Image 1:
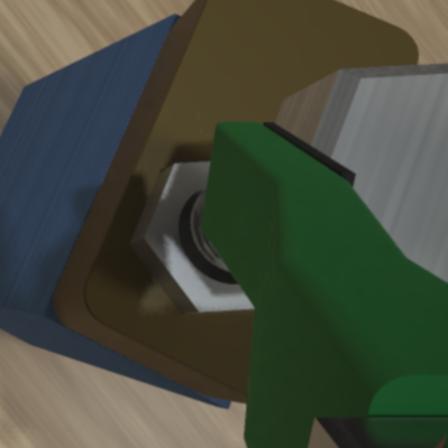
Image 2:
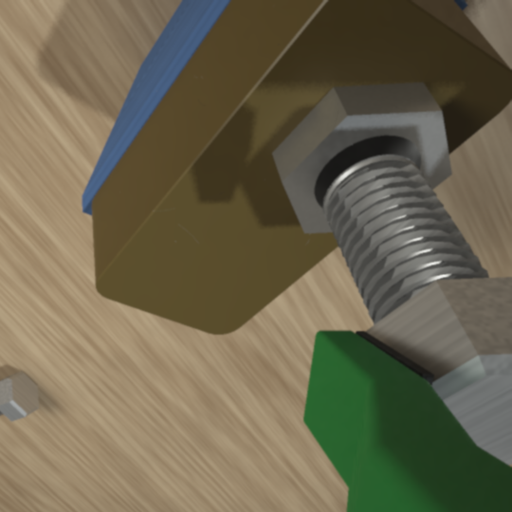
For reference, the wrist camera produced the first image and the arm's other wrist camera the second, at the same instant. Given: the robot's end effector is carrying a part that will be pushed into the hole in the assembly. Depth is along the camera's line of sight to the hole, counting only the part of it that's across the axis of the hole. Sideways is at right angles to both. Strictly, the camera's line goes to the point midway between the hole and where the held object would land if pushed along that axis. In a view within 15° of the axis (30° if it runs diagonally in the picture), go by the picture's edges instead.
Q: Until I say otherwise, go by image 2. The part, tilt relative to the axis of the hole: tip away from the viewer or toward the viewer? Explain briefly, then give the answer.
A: If it were straight, the part would be seen about 46° from end-on
It's seen about 44° from end-on
Its rear end leans 46 - 44 = 2° toward the viewer, so its tip points away from the viewer
So: away
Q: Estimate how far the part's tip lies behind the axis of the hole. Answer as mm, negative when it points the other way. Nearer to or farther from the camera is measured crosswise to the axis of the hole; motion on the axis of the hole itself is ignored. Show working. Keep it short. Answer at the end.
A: Image 2: tip at [370, 192], hole at [366, 178]
Image 1: tip at [236, 226], hole at [229, 233]
Let g be the gap along the axis, d the offset away from image 2's camera, and s the offset to the right in image 2
s ≈ -0.5 mm
In image 2 it looks 3.1 mm out along the axis: 0.71 g + 0.71 d = 3.1
In image 1 it looks -0.8 mm across the axis (down is positive): -0.94 d + 0.35 s = -0.8
Solving: g = 3.7 mm, d = 0.7 mm
So: +0.7
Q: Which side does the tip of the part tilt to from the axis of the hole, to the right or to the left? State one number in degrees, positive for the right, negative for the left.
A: -2
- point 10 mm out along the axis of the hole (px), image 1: [251, 225]
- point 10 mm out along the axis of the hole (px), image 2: [381, 209]
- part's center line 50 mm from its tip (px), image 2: [472, 382]
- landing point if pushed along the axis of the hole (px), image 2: [364, 181]
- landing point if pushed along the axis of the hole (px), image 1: [228, 228]
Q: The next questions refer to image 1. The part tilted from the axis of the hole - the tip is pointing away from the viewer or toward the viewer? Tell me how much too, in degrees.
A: away, 1°
